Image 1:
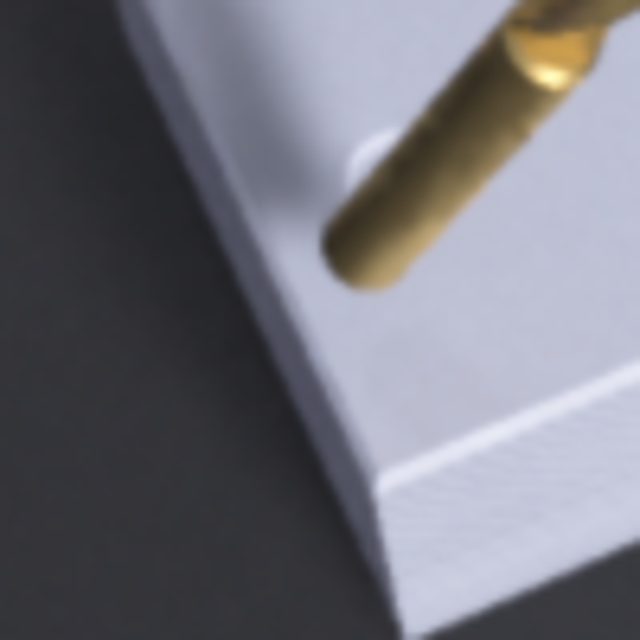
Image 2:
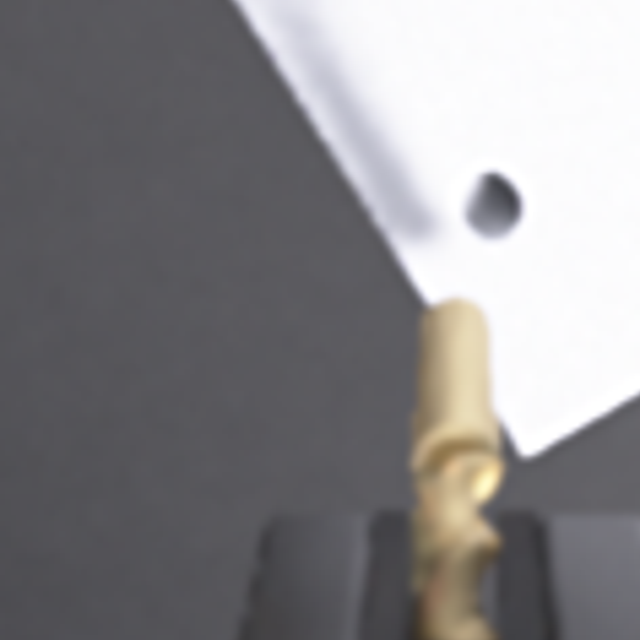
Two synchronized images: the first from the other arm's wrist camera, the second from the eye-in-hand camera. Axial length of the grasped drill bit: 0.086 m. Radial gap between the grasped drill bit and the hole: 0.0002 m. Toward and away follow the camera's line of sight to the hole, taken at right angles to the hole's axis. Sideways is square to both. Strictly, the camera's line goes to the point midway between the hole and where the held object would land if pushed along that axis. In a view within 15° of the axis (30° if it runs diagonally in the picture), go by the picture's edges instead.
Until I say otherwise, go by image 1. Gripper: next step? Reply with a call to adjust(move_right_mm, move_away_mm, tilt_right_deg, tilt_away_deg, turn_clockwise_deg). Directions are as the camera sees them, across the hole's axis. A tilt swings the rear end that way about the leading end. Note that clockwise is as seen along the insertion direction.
adjust(3.7, 9.2, -22, 9, 0)
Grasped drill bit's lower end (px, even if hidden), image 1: (361, 252)
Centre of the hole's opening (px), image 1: (400, 176)
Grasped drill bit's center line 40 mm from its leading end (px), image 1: (564, 24)
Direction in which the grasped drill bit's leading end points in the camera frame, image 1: [-0.40, 0.41, 0.82]
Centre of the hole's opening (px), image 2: (487, 204)
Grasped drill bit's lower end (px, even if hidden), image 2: (456, 326)
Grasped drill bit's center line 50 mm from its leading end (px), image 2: (457, 525)
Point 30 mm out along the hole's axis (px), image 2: (344, 282)
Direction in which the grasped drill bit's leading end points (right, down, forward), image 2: [0.00, -0.20, 0.98]
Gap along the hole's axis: 7.3 mm
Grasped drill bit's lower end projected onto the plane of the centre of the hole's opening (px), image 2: (487, 306)
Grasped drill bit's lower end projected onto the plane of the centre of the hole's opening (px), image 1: (370, 297)
